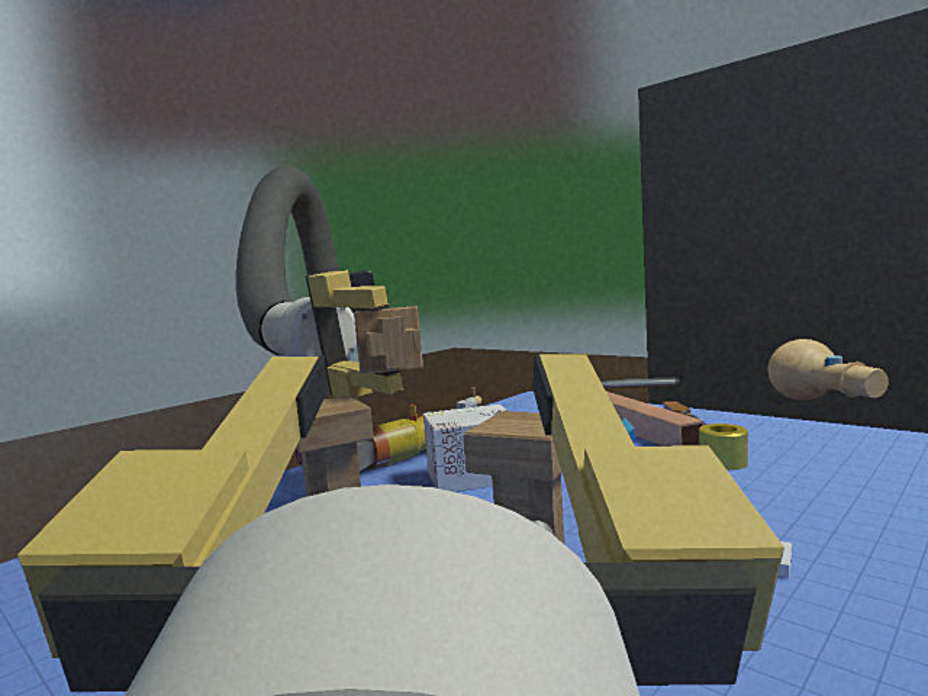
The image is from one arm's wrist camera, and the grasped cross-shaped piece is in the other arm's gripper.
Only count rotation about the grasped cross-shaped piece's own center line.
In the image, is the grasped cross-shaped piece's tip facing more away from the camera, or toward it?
toward
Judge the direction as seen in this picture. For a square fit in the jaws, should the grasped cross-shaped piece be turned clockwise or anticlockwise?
anticlockwise
